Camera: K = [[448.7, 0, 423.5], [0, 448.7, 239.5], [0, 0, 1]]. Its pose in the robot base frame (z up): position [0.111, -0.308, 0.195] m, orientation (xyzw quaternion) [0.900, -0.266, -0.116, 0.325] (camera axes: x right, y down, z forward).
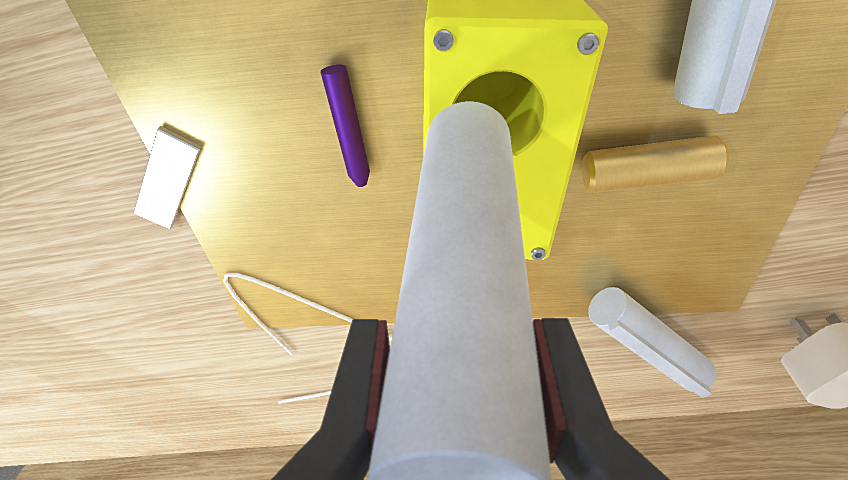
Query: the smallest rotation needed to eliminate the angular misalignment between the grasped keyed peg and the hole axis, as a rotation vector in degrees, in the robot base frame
[1, 3, 0]
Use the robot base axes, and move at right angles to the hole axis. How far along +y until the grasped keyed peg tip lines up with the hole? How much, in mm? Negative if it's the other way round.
-2.4
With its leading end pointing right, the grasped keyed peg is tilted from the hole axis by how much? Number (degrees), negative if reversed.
3
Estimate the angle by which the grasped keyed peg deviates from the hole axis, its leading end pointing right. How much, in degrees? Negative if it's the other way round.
3
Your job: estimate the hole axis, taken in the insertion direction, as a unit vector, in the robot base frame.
[0.00, 0.00, -1.00]
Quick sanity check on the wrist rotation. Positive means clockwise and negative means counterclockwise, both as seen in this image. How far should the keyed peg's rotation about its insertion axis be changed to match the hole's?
2°
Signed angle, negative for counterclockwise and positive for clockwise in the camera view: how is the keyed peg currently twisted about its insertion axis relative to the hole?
-2°
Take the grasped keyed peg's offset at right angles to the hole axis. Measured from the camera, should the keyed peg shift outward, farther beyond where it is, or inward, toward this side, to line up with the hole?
Inward
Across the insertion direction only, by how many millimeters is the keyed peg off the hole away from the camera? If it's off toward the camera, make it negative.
+1.5 mm
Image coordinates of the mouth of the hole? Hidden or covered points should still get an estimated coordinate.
[497, 118]
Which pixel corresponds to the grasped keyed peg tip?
[468, 140]
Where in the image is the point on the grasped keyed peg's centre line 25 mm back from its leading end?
[467, 184]
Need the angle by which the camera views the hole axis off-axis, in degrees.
26
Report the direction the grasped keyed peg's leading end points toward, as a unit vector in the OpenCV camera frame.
[0.09, -0.65, 0.75]
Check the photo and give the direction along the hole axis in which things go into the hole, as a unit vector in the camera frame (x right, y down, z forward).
[0.04, -0.65, 0.76]
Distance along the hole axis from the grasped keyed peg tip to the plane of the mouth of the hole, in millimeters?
8.5 mm
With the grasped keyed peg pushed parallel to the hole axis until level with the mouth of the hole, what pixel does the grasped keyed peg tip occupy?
[467, 127]
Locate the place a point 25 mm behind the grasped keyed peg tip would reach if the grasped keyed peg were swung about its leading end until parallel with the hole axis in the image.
[471, 184]
